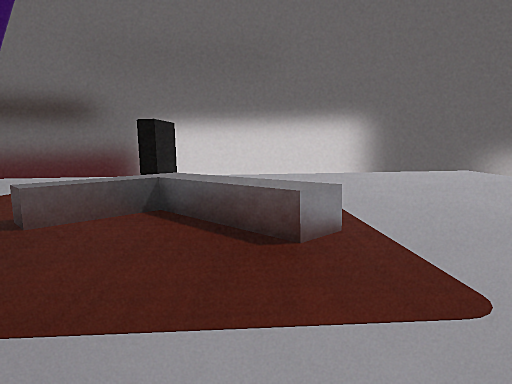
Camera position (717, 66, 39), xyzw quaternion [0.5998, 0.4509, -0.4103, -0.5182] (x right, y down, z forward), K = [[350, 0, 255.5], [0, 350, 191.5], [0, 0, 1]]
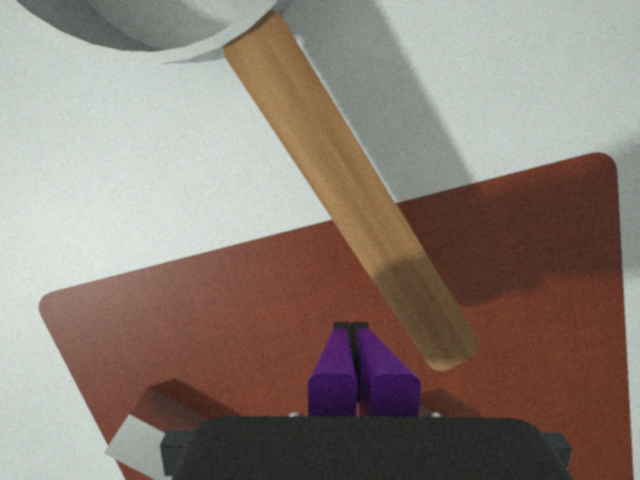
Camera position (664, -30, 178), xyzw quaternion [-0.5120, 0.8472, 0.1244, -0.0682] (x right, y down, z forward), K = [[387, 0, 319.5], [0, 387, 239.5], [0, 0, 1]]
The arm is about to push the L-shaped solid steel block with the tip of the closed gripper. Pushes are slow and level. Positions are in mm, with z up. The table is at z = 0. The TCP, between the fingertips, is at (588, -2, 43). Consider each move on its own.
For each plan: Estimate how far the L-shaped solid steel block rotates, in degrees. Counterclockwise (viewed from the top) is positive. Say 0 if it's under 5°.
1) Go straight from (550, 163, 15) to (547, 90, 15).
-27
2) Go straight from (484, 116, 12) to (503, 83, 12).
0
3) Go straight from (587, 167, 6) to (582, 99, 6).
-17
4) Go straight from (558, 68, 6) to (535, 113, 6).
23
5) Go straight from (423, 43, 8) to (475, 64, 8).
0
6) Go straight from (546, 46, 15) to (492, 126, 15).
35
